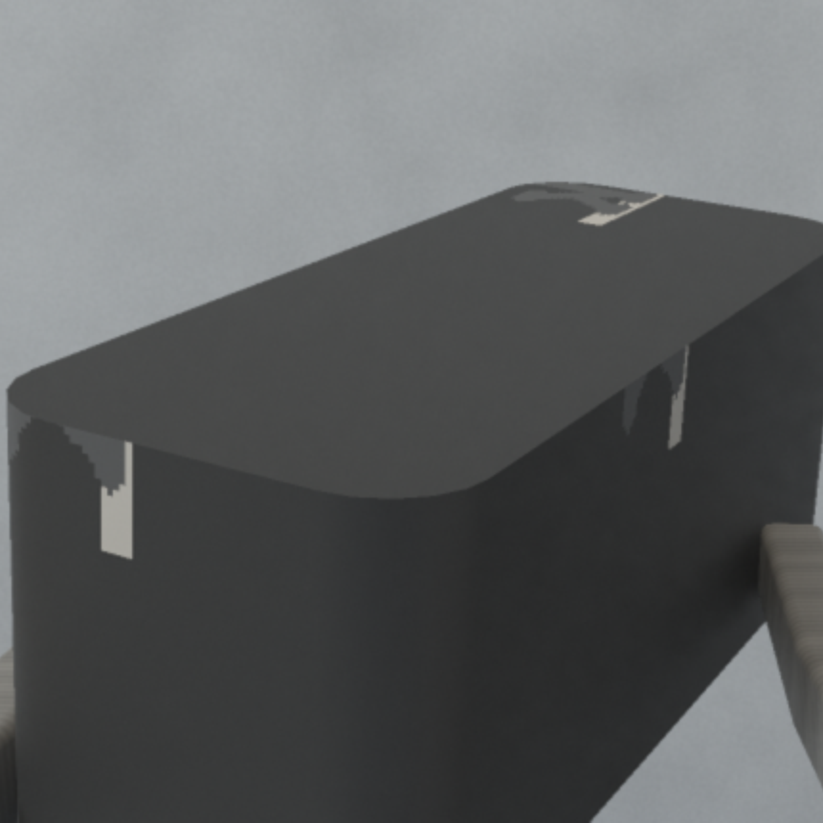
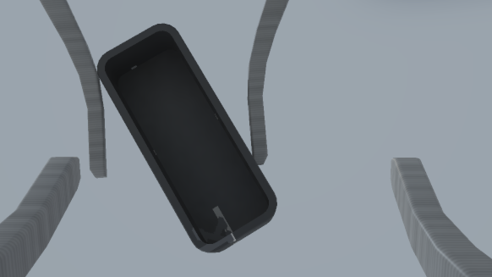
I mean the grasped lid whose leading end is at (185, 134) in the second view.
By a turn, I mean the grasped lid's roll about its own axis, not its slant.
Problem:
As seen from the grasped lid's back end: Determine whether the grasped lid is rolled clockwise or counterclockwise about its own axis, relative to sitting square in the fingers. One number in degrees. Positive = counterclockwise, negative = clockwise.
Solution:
-26
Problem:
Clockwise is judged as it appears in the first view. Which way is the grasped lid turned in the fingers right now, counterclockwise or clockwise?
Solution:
Clockwise
